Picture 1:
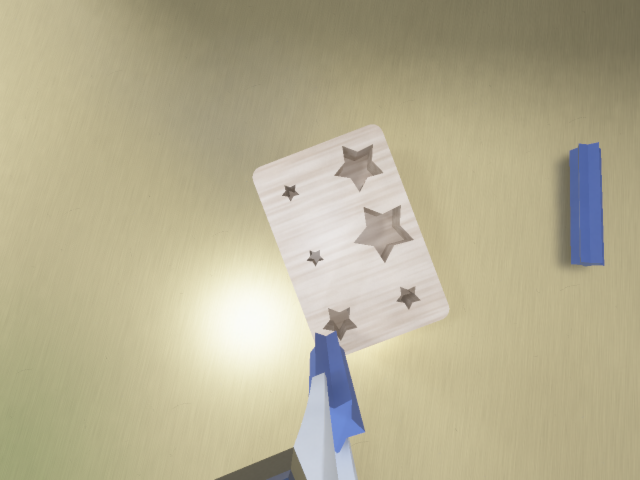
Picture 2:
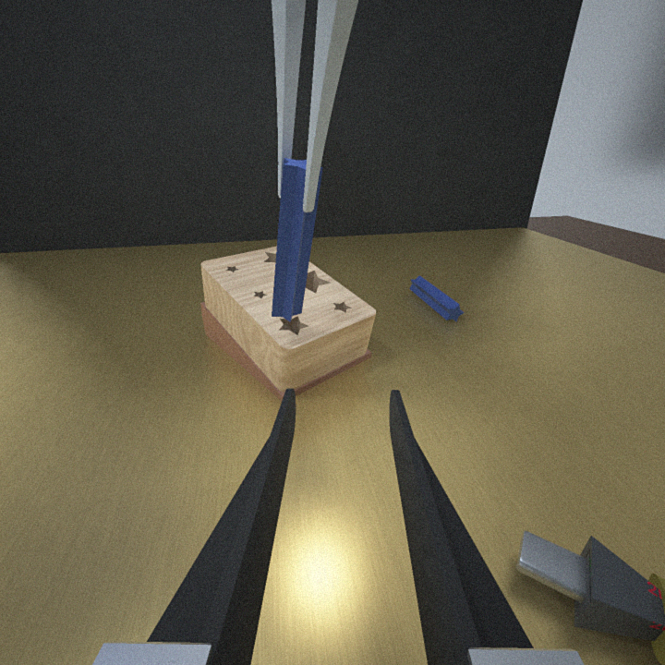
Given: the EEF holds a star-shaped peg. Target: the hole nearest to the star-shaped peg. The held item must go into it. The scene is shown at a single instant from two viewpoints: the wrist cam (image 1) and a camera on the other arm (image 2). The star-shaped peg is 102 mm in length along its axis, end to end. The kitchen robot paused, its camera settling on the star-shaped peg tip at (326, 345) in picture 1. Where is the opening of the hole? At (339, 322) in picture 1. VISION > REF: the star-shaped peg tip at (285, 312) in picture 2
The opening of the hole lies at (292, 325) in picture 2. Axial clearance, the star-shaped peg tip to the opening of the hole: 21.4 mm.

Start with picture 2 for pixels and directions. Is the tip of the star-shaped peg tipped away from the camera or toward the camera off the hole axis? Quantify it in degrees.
0 degrees
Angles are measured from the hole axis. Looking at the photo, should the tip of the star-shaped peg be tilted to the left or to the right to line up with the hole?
To the right.
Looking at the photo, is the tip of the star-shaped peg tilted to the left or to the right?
To the left.
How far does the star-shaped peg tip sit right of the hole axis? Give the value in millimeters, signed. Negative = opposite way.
-6.3
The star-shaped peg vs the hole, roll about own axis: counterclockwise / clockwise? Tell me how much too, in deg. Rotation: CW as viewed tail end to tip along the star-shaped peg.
2 degrees counterclockwise
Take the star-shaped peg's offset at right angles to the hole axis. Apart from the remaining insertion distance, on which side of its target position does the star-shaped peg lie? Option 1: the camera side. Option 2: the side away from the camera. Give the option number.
1
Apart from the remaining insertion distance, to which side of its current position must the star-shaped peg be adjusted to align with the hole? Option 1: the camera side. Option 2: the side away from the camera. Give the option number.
2
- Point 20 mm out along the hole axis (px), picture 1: (340, 329)
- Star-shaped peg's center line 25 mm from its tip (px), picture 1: (328, 358)
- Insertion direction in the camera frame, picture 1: [0.02, -0.01, 1.00]
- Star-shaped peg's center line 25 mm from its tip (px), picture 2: (288, 282)
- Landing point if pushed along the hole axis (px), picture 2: (283, 334)
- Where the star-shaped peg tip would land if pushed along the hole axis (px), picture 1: (326, 337)
